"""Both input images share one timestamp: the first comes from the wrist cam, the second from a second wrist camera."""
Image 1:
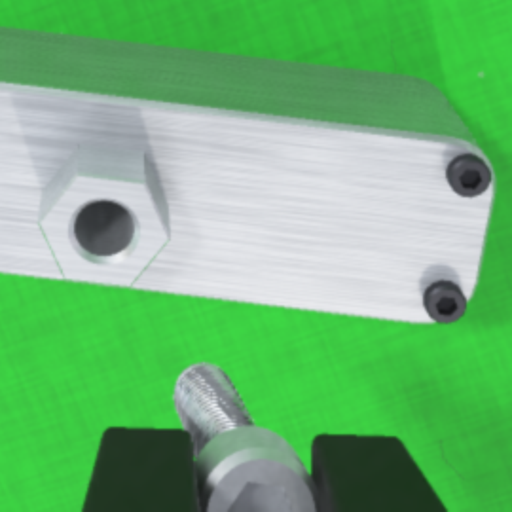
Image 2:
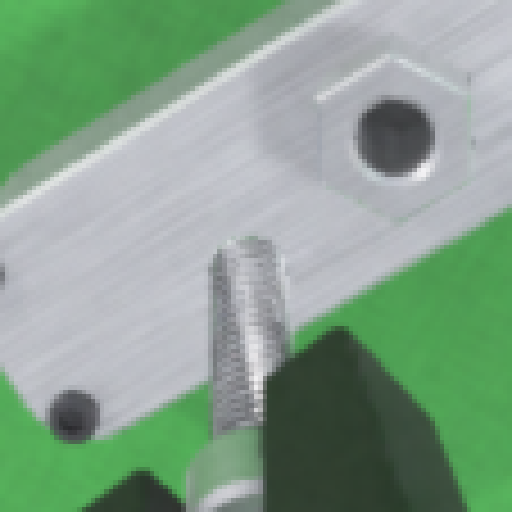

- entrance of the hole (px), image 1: (104, 231)
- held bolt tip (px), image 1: (203, 394)
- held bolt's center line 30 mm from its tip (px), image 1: (249, 493)
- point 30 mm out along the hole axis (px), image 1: (100, 354)
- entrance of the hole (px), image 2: (394, 140)
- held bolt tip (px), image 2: (247, 264)
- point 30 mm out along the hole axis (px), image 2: (384, 229)
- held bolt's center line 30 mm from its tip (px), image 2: (258, 488)
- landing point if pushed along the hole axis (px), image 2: (277, 172)
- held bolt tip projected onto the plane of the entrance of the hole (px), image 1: (190, 265)
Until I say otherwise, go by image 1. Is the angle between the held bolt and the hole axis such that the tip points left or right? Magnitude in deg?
left, 6°
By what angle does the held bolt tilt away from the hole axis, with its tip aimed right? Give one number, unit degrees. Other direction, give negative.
-6
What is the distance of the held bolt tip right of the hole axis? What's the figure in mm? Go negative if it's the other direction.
+13.1
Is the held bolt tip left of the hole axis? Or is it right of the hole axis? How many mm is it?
right, 13.1 mm
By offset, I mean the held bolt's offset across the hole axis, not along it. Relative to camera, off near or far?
Far
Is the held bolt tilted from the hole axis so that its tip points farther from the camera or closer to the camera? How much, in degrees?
farther, 19°
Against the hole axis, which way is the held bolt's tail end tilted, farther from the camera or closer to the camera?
closer
